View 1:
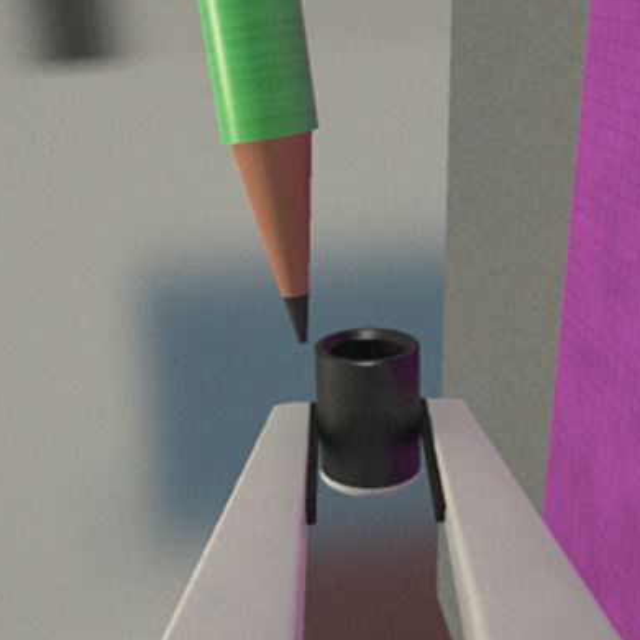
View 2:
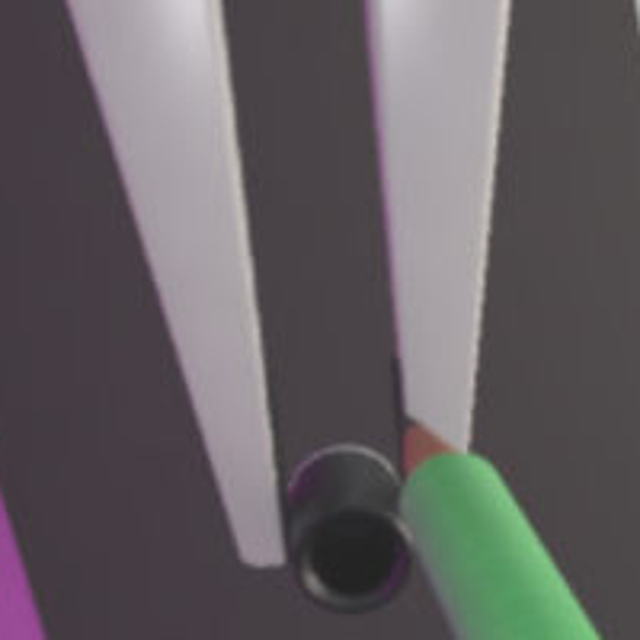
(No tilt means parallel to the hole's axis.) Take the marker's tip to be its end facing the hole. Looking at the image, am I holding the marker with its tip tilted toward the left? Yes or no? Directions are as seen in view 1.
No
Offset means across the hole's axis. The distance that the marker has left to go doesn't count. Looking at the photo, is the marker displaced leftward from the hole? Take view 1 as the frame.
Yes
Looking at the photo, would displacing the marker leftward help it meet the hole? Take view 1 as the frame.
No
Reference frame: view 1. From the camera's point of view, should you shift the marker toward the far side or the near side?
The far side
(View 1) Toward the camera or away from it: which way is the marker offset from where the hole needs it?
Toward
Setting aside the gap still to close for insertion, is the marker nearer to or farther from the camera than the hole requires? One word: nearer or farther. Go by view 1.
nearer
